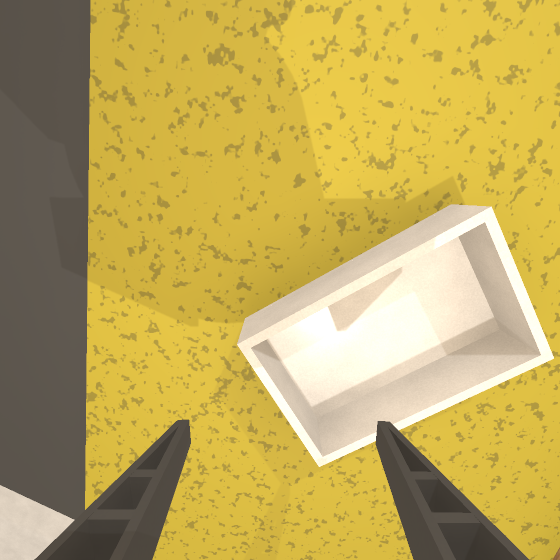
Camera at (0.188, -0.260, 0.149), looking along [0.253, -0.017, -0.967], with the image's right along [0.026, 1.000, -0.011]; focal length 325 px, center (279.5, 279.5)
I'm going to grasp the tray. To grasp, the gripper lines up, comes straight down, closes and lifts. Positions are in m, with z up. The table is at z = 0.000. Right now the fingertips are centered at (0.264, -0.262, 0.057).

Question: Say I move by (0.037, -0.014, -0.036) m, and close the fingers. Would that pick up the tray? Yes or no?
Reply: No

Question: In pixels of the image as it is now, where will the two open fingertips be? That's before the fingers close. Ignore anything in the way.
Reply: (189, 445) and (322, 446)

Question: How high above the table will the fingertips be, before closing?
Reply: 0.021 m
